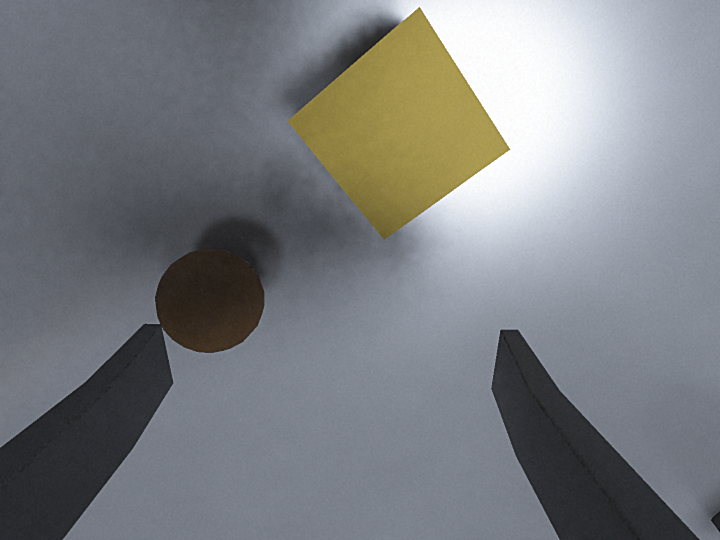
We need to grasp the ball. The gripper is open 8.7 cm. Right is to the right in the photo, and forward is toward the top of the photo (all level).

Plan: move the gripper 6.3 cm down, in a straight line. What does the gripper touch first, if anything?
The ball

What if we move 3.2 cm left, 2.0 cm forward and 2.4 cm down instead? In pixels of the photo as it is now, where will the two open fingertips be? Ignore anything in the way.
(82, 250) and (375, 253)

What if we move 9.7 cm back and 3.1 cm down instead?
(238, 504) and (447, 509)
